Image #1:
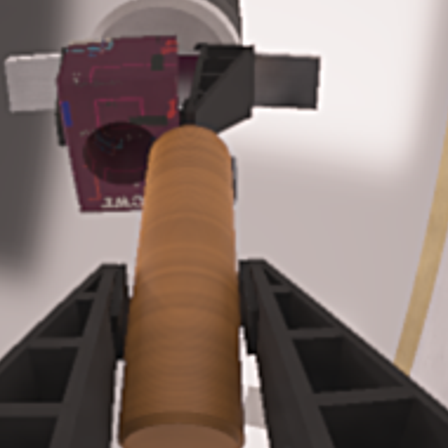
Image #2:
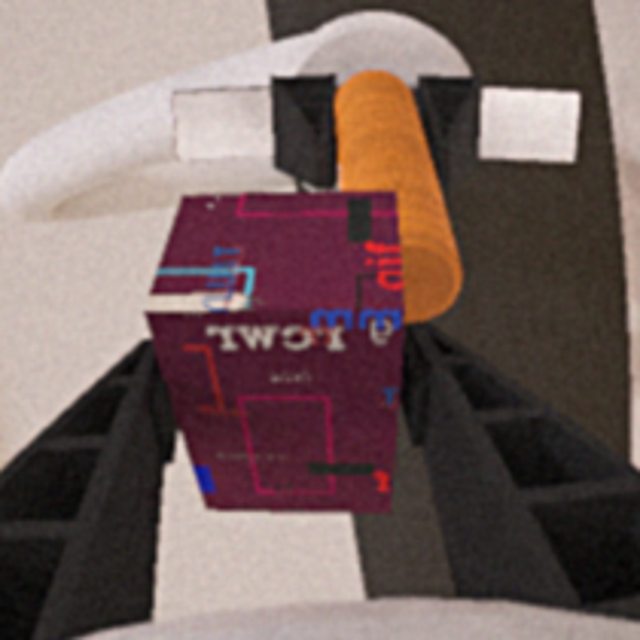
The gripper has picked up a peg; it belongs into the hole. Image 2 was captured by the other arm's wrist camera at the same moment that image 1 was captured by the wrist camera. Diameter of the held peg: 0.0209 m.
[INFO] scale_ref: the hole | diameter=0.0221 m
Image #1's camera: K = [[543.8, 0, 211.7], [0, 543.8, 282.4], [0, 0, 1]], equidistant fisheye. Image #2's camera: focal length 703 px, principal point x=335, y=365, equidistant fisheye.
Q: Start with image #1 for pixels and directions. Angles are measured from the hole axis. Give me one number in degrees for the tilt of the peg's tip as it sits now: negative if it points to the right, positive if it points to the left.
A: -3°
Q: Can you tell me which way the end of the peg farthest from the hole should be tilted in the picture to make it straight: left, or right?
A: Right
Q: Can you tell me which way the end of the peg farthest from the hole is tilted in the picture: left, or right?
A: Left
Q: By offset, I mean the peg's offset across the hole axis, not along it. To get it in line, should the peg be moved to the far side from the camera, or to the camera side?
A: To the far side from the camera, 5.8 mm.
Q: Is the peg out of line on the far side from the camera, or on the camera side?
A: On the camera side, 5.8 mm.
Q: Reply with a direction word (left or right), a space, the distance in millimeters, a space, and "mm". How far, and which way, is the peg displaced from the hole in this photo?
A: right 18.4 mm
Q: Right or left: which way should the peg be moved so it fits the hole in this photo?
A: left
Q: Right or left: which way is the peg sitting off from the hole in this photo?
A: right
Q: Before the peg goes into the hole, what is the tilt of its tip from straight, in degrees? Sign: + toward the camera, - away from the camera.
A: -2°
